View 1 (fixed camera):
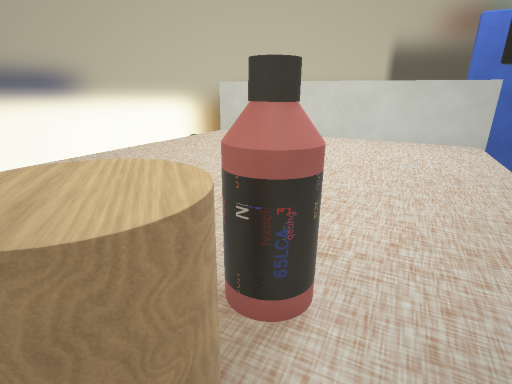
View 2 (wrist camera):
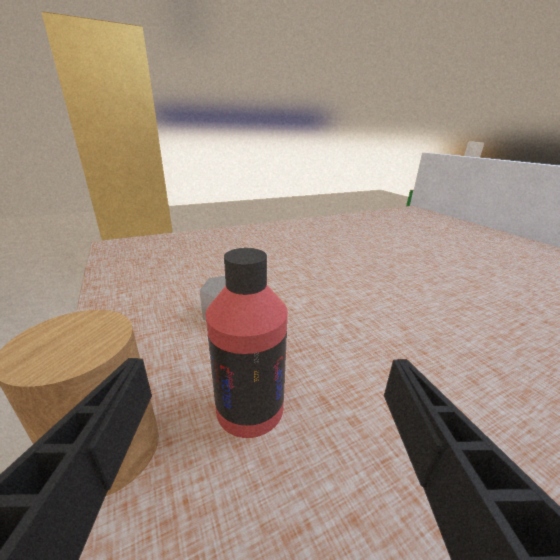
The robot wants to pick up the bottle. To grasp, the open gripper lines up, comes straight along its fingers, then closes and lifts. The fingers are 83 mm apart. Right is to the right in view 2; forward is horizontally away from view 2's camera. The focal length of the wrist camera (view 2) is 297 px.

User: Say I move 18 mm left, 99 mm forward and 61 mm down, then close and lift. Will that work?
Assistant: Yes

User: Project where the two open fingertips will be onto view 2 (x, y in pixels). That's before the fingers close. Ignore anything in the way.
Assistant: (192, 336) and (305, 336)
